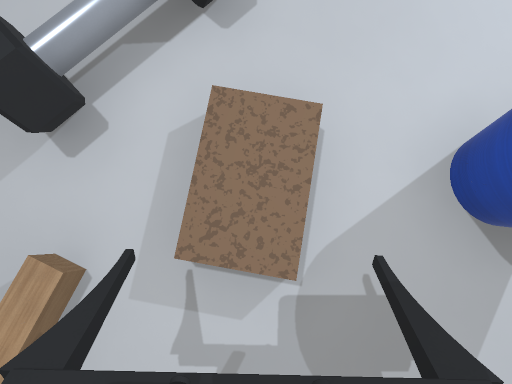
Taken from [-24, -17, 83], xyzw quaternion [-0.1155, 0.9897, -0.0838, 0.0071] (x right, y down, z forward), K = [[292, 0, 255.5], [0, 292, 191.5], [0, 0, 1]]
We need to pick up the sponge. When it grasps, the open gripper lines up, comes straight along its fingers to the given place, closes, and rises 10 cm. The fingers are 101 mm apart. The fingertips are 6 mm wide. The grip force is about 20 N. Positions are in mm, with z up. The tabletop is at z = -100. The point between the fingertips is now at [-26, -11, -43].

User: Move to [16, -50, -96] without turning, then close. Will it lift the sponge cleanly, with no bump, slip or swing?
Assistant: No.

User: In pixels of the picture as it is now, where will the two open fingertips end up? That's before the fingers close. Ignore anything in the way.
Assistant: [124, 173] and [284, 177]

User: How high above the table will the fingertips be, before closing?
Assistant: 4 mm
